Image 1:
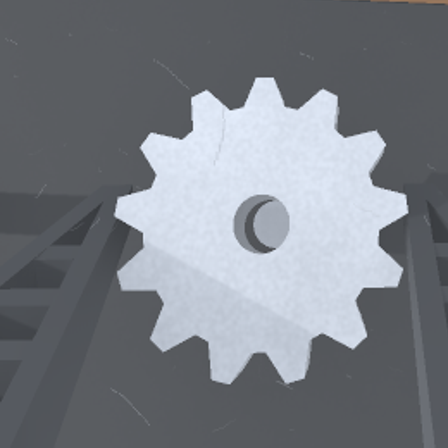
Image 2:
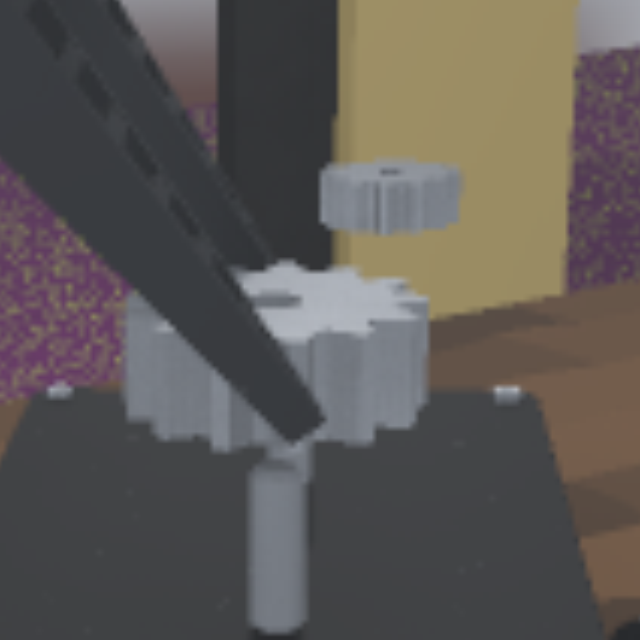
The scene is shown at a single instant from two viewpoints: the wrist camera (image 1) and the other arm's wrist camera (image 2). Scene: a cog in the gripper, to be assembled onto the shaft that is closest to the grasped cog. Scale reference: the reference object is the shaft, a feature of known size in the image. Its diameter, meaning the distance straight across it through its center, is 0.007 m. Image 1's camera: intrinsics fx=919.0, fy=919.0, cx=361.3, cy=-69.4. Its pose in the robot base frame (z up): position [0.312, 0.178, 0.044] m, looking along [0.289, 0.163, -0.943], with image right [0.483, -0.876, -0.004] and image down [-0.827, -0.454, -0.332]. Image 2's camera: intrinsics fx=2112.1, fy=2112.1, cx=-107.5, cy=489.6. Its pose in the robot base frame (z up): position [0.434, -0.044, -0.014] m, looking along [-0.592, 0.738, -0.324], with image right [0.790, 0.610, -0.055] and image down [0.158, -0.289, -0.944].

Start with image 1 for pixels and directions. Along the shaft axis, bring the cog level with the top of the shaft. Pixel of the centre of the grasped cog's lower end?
[275, 228]
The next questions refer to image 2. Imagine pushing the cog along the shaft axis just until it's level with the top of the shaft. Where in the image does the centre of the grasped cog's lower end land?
[272, 465]
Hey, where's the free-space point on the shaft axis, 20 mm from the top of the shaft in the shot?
[278, 317]
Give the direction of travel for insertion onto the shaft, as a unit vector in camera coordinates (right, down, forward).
[0.05, 0.94, 0.32]
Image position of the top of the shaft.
[277, 465]
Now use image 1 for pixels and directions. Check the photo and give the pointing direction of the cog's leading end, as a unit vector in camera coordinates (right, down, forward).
[-0.01, 0.33, 0.94]
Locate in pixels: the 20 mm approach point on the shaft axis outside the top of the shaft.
[261, 219]
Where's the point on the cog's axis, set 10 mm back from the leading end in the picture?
[264, 224]
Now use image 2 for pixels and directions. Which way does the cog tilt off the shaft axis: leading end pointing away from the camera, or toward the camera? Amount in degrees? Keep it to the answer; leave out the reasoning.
Away, 1°
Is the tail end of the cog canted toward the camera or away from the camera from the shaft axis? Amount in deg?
Toward, 1°
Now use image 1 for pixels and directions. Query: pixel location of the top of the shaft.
[275, 223]
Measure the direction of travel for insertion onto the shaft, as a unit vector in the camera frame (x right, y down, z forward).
[0.00, 0.33, 0.94]
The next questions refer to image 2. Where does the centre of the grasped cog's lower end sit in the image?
[273, 404]
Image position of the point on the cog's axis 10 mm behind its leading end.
[273, 330]
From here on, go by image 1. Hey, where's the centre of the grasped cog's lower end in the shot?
[270, 226]
